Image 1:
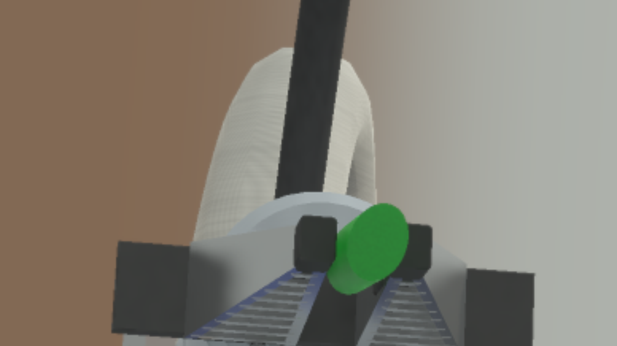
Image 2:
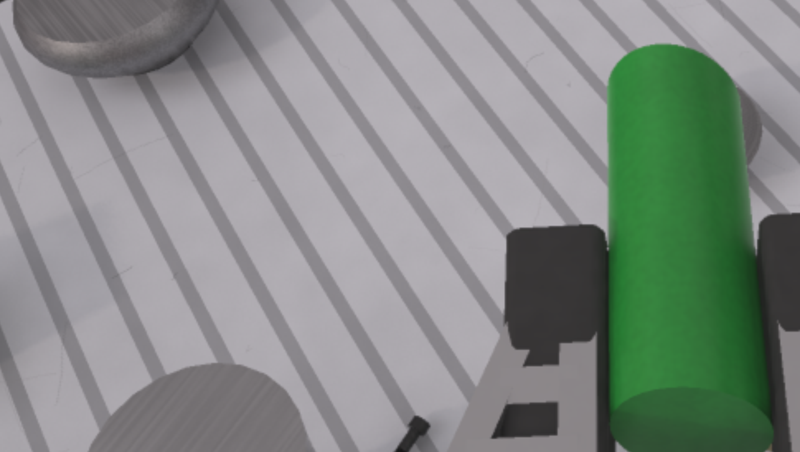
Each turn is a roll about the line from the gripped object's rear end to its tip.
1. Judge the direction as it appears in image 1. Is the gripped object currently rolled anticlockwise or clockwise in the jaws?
clockwise
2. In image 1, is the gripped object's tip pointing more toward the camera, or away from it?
toward
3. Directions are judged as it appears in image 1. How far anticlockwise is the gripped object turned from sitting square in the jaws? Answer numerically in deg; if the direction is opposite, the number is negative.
-17
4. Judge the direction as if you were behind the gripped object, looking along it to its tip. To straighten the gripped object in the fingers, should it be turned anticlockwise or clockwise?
clockwise
